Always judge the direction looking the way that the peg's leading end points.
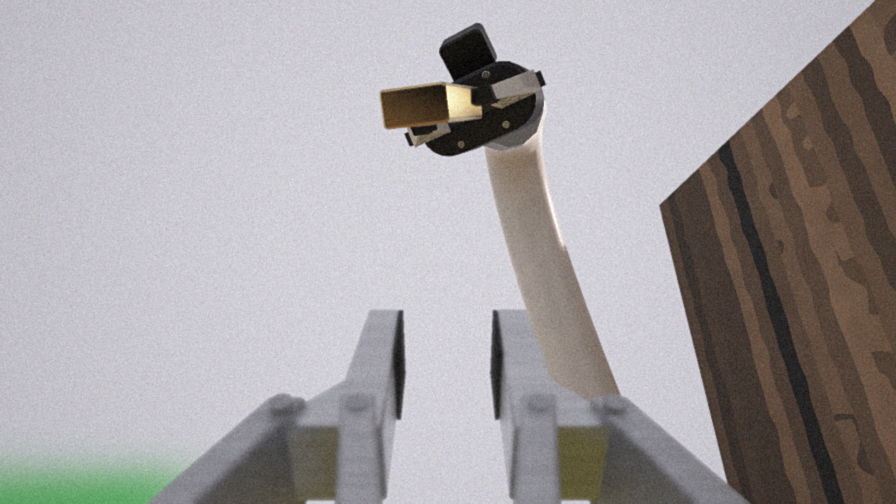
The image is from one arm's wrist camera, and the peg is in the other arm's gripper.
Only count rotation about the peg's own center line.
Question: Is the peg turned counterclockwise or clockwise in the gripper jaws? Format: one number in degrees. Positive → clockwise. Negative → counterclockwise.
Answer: -17
